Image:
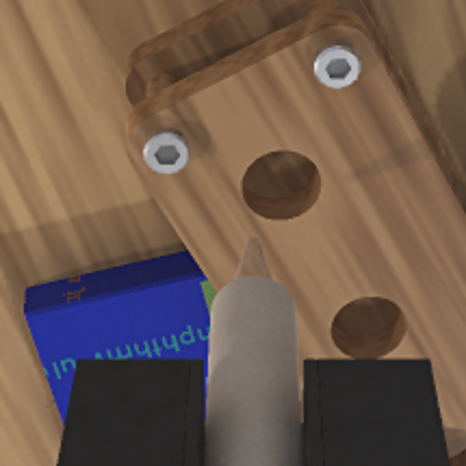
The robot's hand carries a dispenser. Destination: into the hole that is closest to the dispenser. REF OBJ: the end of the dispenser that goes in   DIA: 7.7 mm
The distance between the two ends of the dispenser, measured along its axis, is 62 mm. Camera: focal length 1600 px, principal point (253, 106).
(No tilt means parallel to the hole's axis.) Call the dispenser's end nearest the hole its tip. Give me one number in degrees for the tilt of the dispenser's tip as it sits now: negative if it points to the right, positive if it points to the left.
-4°

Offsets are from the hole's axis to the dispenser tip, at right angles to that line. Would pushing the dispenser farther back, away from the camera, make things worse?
Yes

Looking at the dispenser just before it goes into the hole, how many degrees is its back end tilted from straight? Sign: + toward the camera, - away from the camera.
+5°

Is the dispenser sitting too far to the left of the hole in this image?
Yes

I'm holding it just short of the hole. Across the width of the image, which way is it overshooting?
To the left.

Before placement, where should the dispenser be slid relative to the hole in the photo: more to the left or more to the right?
It should be slid more to the right.
